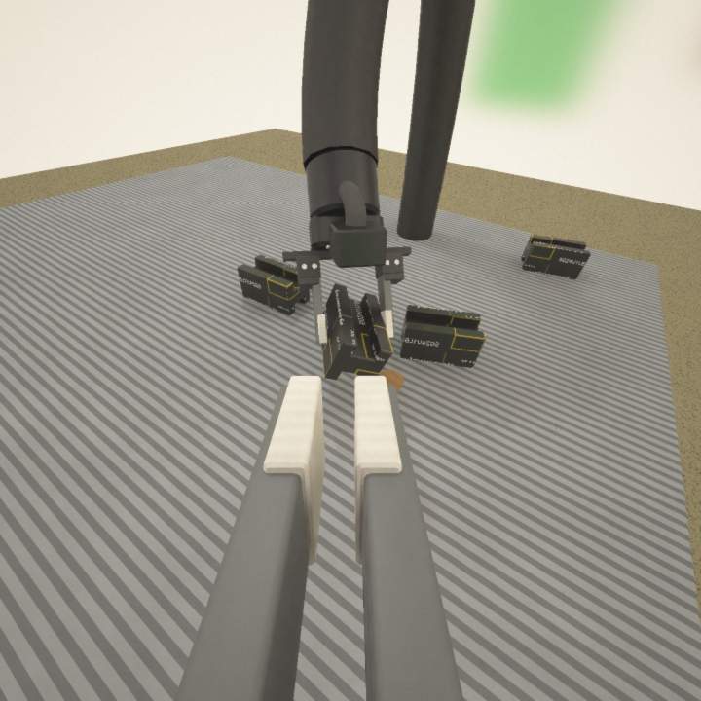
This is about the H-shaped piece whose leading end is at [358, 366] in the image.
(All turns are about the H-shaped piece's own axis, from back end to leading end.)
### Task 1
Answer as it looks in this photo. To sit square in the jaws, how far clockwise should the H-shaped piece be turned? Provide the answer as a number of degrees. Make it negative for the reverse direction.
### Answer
-20
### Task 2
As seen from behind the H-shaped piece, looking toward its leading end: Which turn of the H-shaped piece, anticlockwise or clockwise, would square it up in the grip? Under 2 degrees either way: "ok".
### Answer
clockwise
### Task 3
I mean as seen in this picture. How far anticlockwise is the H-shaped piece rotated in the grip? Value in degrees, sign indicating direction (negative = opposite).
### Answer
-20
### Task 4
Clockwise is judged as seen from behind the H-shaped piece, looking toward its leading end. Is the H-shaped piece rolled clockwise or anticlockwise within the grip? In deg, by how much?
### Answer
20 degrees anticlockwise
